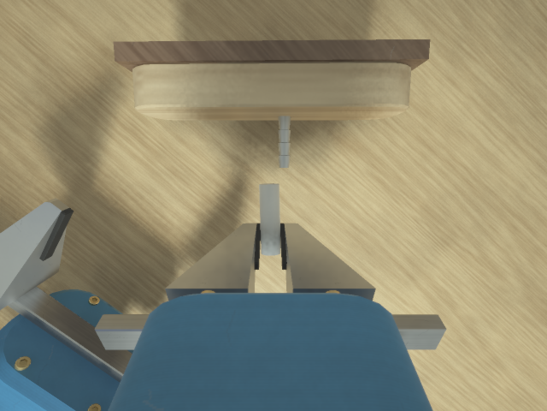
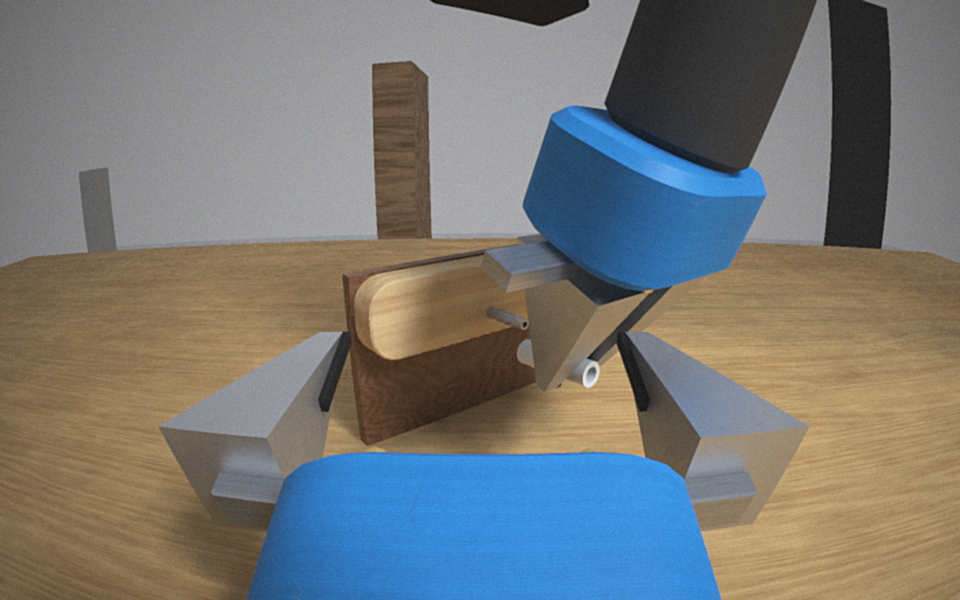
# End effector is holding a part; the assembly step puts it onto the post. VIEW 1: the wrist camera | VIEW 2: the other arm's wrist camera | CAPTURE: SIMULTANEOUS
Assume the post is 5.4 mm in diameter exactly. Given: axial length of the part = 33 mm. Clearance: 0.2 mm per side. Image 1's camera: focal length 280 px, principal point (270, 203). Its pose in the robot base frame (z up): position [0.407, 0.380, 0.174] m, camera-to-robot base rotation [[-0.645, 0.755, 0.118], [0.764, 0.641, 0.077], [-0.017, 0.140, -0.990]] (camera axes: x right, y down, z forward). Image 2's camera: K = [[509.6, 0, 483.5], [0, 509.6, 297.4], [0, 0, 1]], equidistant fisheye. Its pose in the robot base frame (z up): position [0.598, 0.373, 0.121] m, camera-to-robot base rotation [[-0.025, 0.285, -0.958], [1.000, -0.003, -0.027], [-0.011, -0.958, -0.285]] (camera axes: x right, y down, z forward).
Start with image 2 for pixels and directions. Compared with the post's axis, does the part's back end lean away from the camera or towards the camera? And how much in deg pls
Away, 1 deg

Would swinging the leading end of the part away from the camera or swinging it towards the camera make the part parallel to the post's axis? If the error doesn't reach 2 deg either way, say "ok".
ok

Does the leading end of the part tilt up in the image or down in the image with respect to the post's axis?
Down

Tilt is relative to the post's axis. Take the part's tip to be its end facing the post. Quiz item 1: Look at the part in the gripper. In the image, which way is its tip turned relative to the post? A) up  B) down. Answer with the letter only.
B

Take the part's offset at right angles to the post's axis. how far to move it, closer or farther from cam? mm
farther, 2.2 mm

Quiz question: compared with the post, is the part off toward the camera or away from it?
Toward it

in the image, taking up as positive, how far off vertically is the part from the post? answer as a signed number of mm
-9.6 mm
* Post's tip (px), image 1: (284, 167)
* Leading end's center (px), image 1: (269, 183)
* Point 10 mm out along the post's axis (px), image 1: (283, 190)
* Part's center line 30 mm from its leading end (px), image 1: (270, 247)
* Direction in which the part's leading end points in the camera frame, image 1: [-0.03, -0.99, -0.11]
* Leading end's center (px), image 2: (525, 351)
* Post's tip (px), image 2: (524, 324)
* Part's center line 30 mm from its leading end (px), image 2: (585, 372)
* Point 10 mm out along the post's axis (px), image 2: (542, 331)
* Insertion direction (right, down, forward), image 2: [-0.63, -0.22, 0.75]
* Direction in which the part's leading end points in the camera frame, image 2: [-0.65, -0.18, 0.74]
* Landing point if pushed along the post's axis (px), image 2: (512, 345)
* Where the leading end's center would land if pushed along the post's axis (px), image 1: (269, 167)
